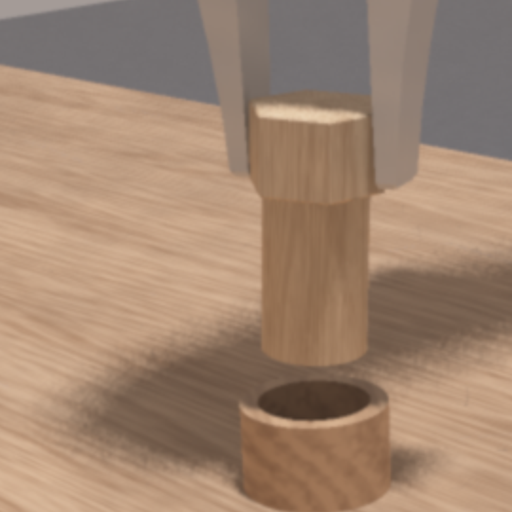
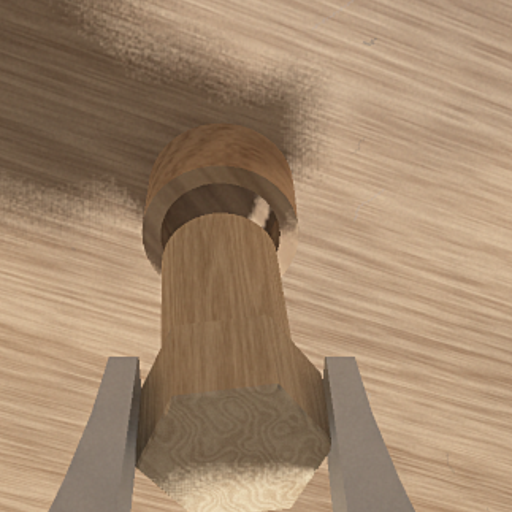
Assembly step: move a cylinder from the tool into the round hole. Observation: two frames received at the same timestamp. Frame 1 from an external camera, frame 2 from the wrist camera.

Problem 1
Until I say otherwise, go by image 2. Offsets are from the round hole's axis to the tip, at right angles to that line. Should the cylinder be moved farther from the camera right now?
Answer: Yes
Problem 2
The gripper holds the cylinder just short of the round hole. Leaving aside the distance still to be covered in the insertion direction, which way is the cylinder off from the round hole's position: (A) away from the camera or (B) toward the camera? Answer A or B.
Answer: B
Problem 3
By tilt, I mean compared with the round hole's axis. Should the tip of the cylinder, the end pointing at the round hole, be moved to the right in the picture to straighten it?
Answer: Yes
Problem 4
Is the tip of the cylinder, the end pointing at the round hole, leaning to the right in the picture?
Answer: No
